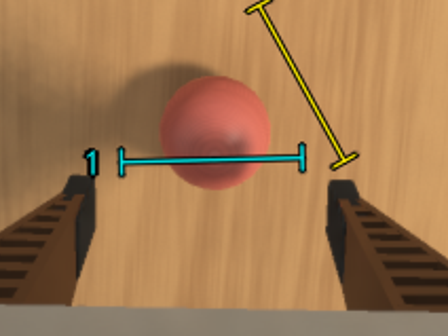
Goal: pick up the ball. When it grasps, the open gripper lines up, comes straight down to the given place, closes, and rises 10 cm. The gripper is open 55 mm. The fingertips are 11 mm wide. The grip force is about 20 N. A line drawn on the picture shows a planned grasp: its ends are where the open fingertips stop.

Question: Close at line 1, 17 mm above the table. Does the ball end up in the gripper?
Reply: Yes.
